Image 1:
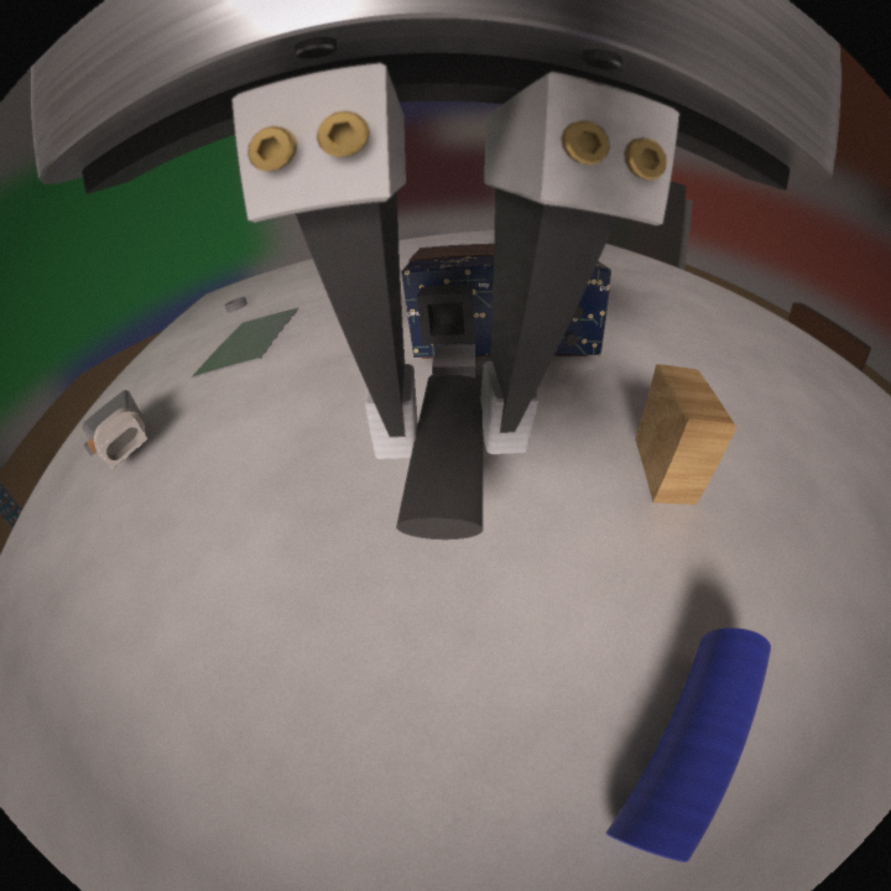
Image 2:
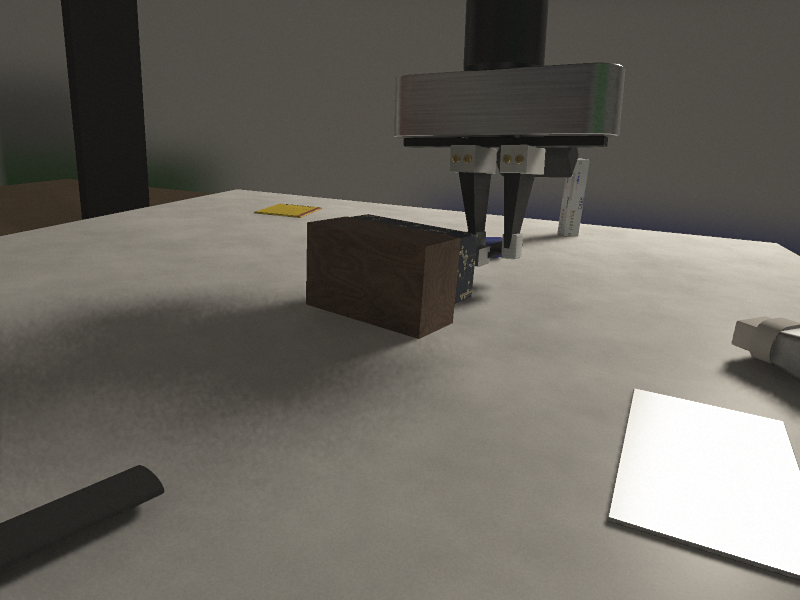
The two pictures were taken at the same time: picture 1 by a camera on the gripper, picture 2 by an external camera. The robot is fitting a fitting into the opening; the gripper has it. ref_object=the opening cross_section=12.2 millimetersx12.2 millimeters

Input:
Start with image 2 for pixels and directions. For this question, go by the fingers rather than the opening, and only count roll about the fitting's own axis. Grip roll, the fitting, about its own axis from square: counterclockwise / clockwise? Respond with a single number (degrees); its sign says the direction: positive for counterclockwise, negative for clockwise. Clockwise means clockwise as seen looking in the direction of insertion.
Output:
3
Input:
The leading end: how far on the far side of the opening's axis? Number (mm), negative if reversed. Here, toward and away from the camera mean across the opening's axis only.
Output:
6.4
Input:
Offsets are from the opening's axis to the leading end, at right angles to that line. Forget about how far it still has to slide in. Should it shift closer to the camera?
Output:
Yes
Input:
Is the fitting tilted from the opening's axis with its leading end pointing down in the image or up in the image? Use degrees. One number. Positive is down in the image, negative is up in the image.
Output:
0
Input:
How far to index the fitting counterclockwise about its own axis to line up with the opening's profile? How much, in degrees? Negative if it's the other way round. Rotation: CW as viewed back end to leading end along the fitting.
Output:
2
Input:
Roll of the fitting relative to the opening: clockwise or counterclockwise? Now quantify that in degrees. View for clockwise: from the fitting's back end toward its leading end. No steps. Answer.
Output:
2° clockwise
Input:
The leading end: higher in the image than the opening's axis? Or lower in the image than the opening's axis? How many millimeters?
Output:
3.9 mm lower
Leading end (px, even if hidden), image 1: (456, 360)
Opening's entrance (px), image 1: (446, 319)
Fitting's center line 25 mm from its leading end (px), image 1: (451, 406)
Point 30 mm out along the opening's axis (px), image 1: (438, 357)
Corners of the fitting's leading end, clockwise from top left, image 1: (437, 345), (474, 344), (474, 375), (440, 376)
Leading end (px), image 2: (470, 256)
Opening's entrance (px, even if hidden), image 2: (461, 253)
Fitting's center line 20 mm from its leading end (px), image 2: (485, 252)
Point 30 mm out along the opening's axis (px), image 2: (484, 246)
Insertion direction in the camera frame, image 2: [-0.58, 0.21, -0.79]
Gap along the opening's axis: 20.2 mm
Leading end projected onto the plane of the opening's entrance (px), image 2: (454, 261)
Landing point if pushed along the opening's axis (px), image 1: (459, 335)
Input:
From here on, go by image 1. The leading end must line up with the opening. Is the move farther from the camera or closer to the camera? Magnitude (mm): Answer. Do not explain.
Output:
5.2 mm closer
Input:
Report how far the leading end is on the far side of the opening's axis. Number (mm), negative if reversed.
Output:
5.2
